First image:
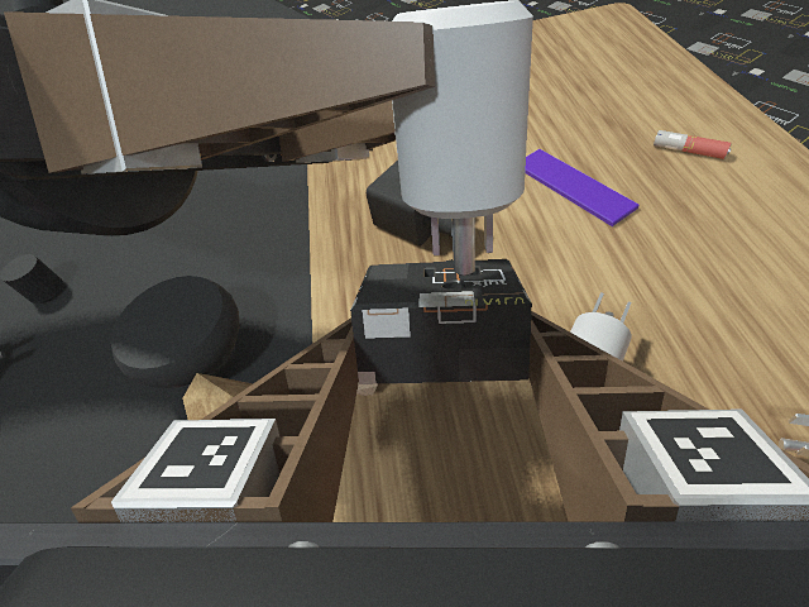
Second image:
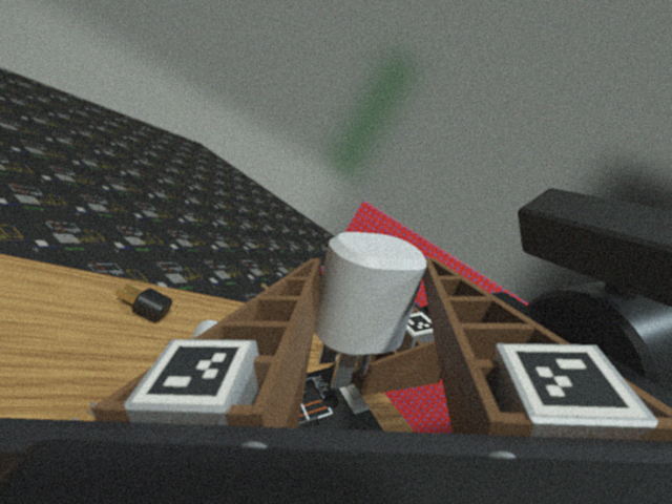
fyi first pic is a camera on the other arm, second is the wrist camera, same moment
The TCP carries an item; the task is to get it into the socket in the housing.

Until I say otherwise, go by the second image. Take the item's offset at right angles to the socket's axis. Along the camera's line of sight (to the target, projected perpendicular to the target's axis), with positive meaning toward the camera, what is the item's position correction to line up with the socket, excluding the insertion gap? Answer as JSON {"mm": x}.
{"mm": 7}
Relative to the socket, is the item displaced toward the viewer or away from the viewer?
Away from the viewer
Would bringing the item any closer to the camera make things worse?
No
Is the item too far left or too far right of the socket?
right
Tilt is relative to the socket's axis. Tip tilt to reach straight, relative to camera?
3° away from the camera.
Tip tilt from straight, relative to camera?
3° toward the camera.
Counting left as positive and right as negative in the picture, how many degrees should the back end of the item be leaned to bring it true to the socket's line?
10°
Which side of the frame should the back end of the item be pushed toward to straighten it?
Left
